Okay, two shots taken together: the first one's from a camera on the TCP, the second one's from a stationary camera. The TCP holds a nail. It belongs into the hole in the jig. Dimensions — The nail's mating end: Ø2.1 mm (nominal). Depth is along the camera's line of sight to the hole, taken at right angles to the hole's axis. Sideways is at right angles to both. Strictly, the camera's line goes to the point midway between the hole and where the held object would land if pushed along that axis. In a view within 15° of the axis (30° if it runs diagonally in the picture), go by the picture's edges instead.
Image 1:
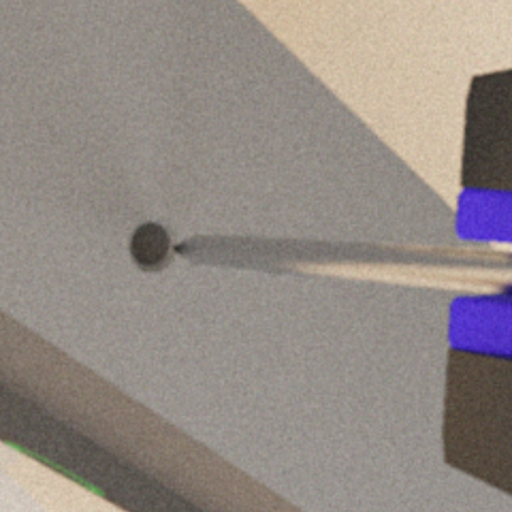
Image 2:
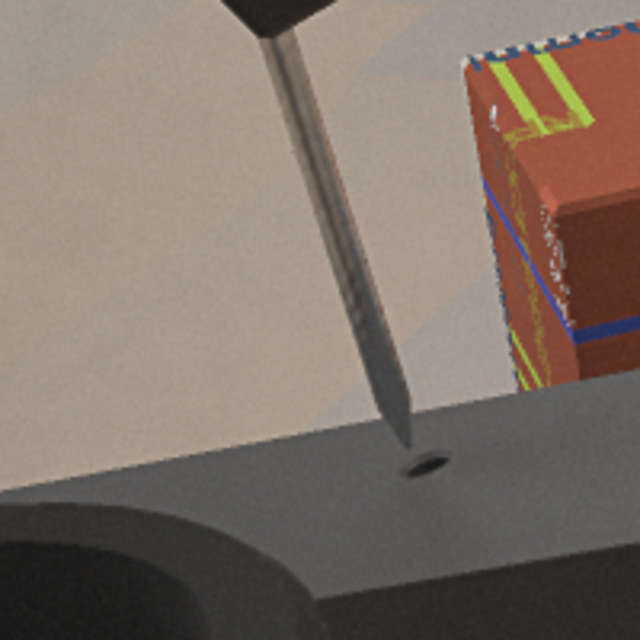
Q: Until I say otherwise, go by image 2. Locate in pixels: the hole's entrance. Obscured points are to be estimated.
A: [426, 463]

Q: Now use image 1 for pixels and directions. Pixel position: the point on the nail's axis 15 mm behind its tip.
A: [321, 259]

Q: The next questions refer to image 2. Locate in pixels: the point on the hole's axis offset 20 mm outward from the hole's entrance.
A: [304, 164]

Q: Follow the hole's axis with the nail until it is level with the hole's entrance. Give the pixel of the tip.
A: [416, 467]

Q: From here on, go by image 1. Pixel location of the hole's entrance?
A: [153, 244]

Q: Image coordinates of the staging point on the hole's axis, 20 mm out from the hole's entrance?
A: [374, 276]

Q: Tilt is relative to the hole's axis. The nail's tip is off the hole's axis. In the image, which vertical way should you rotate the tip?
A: Up

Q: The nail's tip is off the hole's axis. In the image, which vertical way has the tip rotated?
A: Down

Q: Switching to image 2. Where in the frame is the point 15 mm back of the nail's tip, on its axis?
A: [336, 222]

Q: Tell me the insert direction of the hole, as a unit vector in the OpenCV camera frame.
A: [0.27, 0.89, 0.35]

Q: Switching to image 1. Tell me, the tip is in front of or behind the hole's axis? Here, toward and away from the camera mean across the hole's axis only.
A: behind

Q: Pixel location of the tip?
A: [174, 248]

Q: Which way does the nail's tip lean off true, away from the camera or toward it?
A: Away

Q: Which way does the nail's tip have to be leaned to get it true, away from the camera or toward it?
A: Toward

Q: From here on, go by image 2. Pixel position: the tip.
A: [408, 448]

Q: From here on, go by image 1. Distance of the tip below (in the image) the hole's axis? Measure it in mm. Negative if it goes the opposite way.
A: 0.0

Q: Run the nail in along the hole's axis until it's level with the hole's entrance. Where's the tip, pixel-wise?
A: [162, 246]

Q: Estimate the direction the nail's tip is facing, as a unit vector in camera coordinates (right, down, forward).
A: [-0.73, 0.02, 0.69]
